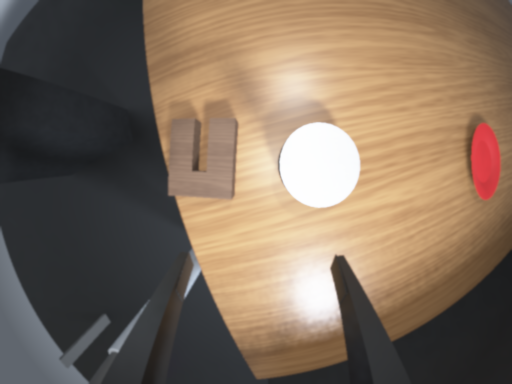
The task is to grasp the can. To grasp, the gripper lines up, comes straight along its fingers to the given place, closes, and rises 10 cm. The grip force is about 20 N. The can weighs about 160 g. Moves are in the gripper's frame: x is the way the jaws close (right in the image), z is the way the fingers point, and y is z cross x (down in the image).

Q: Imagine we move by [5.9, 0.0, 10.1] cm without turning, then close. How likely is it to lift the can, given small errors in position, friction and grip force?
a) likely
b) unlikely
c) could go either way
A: c

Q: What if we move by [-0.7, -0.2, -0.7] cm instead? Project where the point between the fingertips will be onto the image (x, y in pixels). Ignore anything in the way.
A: [251, 268]

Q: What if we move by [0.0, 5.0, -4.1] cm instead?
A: [259, 337]

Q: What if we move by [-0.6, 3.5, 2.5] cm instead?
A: [255, 263]

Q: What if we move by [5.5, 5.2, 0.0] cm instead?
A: [320, 295]

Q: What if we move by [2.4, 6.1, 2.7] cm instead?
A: [284, 278]

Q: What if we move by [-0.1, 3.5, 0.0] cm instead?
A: [259, 287]

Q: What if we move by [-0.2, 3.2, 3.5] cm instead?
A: [259, 254]

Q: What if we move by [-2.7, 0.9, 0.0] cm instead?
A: [225, 267]
